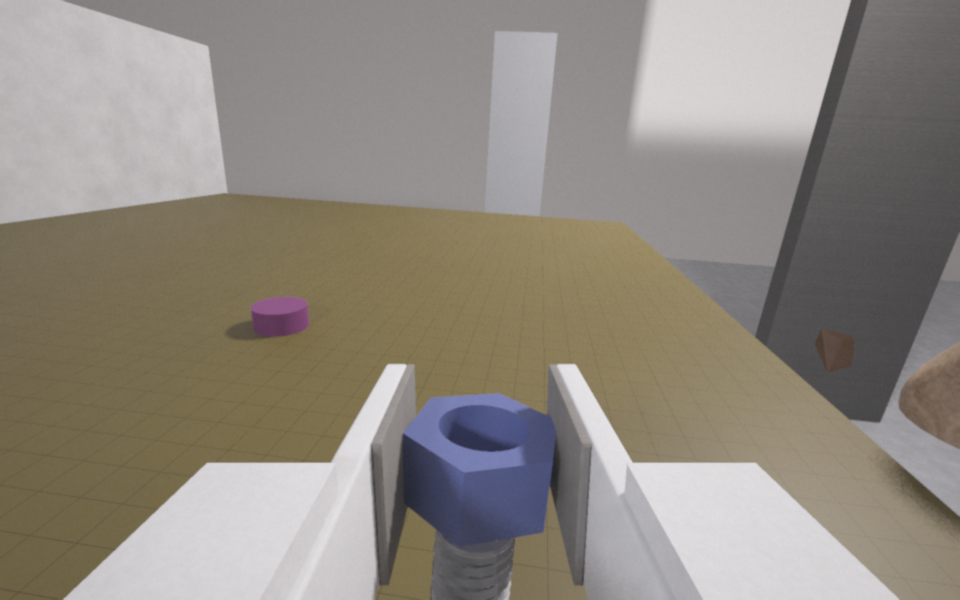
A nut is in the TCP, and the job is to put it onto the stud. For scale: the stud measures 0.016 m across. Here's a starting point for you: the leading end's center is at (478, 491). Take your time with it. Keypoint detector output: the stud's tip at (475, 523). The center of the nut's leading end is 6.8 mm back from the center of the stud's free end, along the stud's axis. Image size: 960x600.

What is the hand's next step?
It's lined up and straight, so push it straight on.
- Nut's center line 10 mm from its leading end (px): (483, 443)
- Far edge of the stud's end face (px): (478, 498)
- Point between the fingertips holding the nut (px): (481, 416)
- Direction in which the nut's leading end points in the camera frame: [-0.08, 0.97, 0.23]
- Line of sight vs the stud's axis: 50°
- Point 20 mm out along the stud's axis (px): (484, 428)
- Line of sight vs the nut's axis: 54°
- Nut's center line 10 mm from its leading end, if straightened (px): (483, 443)
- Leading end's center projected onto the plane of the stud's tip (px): (476, 521)
